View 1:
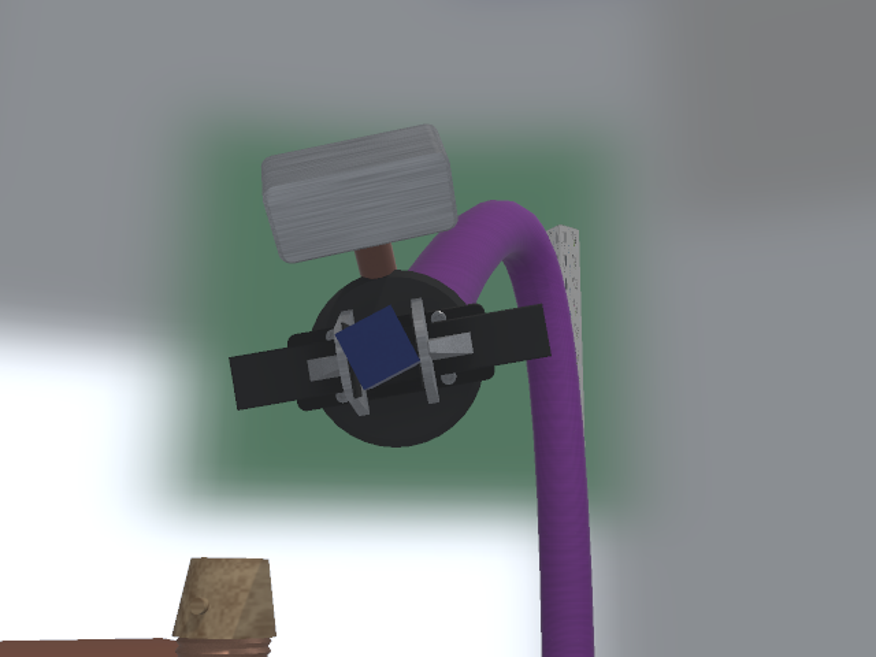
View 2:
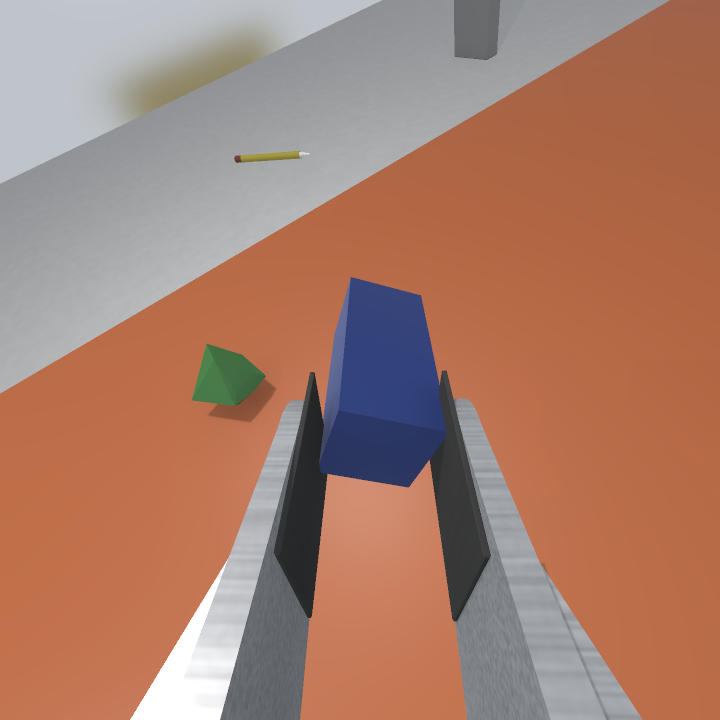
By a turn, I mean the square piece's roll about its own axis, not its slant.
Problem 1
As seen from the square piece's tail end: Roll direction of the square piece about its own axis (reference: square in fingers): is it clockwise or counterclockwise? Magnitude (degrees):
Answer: Clockwise, 18.0°
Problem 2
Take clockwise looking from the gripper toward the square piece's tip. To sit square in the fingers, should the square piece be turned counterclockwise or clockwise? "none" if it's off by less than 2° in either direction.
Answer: Counterclockwise
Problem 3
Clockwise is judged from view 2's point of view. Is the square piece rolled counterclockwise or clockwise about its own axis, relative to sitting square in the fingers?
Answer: Clockwise
